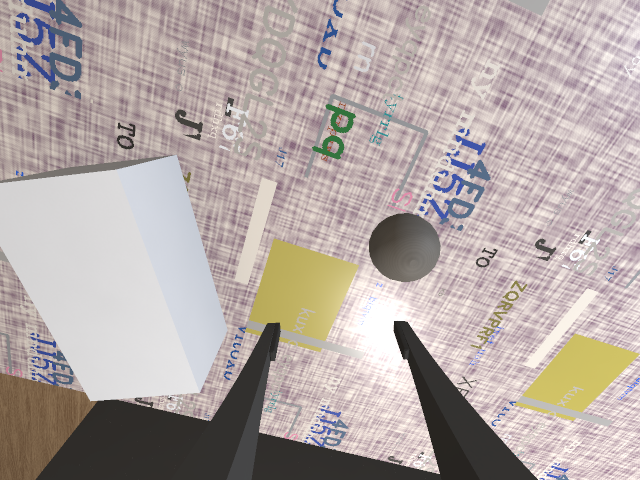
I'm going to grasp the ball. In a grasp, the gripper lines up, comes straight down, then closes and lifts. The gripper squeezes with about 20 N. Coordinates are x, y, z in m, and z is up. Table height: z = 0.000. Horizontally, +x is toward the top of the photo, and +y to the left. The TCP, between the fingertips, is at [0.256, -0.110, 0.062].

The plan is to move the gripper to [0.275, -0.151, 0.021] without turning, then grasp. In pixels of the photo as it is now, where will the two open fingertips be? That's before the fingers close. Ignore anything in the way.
[359, 251] and [450, 249]

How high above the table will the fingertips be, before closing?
0.021 m

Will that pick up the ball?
Yes

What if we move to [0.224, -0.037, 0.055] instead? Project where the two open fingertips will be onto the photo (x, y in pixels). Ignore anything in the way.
[145, 365] and [243, 364]

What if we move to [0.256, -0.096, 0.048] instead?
[255, 307] and [358, 306]
